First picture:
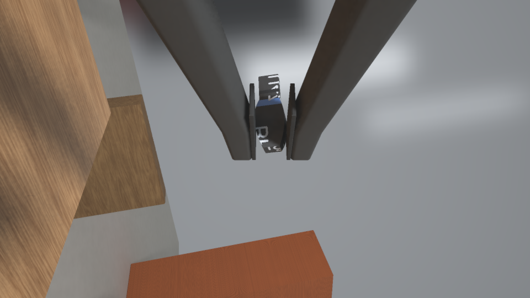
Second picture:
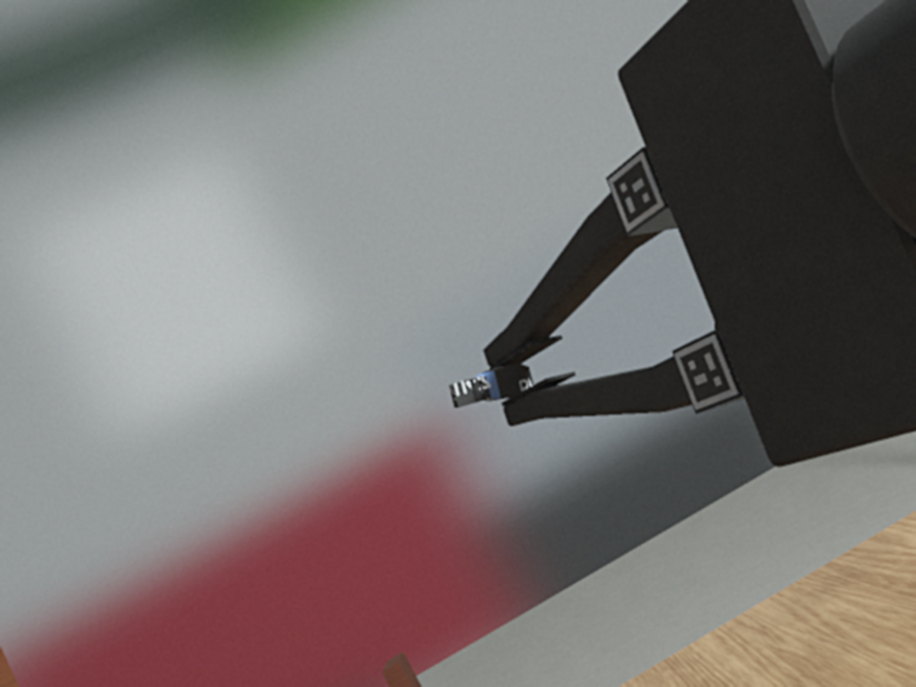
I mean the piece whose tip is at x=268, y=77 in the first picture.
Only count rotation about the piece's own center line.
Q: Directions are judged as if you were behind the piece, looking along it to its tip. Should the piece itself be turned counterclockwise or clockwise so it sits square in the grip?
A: Clockwise
